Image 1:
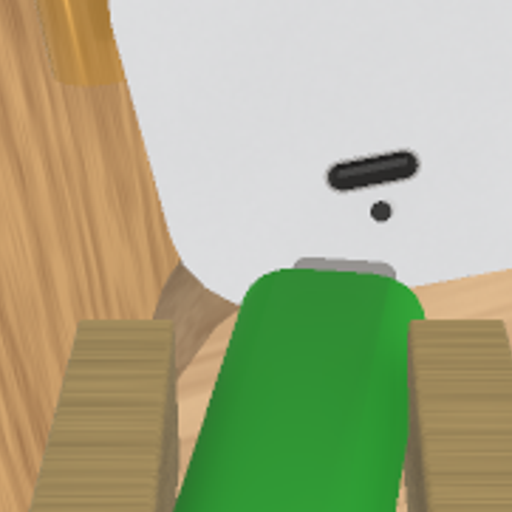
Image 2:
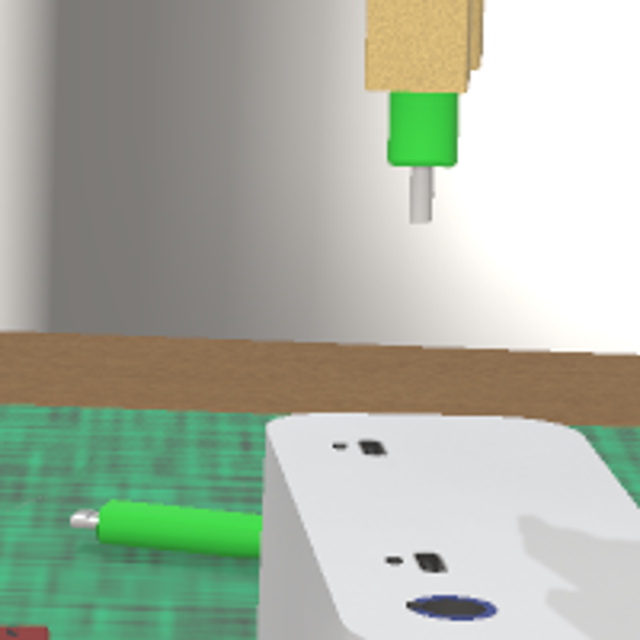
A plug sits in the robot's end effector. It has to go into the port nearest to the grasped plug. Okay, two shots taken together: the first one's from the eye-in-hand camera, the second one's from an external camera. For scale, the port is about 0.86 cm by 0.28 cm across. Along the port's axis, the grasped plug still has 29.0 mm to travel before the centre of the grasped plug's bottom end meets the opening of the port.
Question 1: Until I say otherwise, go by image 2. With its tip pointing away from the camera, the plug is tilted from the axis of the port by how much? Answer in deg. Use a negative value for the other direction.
-8

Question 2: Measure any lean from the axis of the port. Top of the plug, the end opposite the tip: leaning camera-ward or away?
Away
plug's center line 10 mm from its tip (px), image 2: (423, 142)
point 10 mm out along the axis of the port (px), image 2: (376, 371)

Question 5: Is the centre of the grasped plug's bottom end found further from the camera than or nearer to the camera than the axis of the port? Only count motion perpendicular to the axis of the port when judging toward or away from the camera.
further

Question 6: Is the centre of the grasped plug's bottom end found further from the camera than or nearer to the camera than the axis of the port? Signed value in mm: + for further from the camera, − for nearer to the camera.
3
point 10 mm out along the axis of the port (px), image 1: (376, 217)
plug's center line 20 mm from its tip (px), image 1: (311, 407)
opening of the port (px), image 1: (372, 171)
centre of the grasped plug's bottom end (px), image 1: (344, 271)
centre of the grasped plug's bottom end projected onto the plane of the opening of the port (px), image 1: (339, 127)
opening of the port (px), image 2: (372, 448)
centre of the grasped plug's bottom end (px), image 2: (420, 221)

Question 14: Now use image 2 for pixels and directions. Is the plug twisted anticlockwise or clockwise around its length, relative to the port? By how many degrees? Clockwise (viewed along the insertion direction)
12° clockwise

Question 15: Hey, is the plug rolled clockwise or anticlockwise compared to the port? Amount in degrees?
12° clockwise
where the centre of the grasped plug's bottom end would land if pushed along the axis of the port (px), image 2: (408, 444)

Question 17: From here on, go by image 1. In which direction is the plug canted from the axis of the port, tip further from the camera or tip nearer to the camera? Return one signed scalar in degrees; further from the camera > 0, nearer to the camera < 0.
-1
